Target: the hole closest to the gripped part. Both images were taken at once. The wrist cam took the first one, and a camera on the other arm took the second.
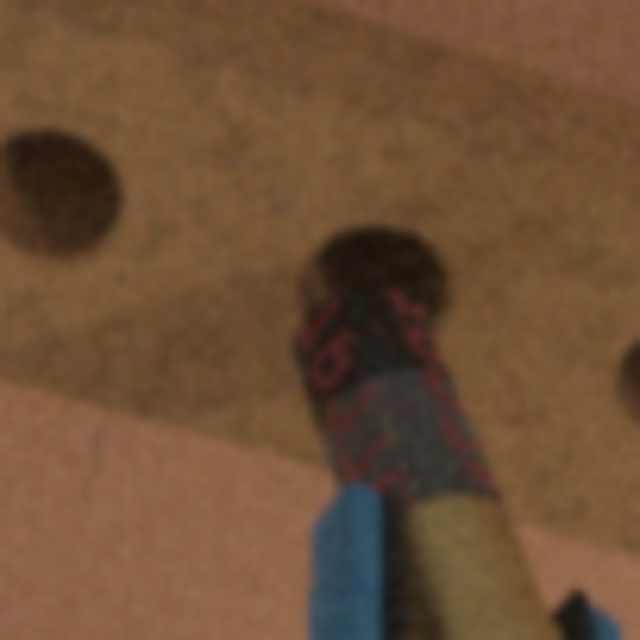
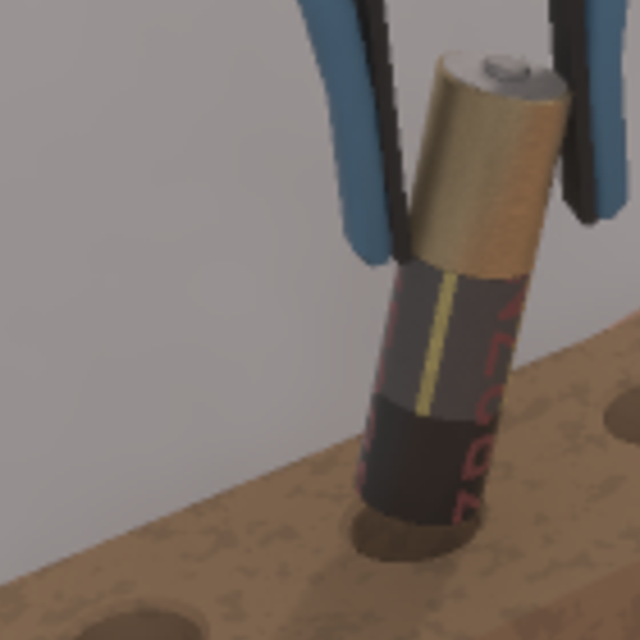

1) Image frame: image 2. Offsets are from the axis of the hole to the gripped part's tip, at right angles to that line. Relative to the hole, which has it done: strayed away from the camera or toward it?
toward
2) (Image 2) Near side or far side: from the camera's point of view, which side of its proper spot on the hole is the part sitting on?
Near side
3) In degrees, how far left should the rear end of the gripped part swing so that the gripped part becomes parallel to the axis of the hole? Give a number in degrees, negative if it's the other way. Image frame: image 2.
+17.6
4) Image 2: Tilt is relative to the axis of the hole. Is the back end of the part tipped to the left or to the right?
right
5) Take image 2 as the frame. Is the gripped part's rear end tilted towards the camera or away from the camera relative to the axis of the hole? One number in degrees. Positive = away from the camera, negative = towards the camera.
+4.5
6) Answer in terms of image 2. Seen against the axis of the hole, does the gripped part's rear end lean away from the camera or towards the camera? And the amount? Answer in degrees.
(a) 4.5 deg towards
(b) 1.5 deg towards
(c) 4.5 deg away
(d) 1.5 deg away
c
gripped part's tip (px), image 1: [359, 339]
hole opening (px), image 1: [375, 292]
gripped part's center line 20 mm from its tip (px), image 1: [410, 474]
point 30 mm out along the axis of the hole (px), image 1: [366, 461]
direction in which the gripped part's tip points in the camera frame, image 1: [-0.24, -0.68, 0.69]
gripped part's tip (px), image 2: [417, 495]
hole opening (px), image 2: [413, 518]
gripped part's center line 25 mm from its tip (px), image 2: [459, 293]
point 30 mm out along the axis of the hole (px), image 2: [379, 289]
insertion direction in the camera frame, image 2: [0.05, 0.83, 0.56]
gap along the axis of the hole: 5.0 mm
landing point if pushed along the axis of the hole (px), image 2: [422, 532]
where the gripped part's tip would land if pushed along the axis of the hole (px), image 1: [361, 314]
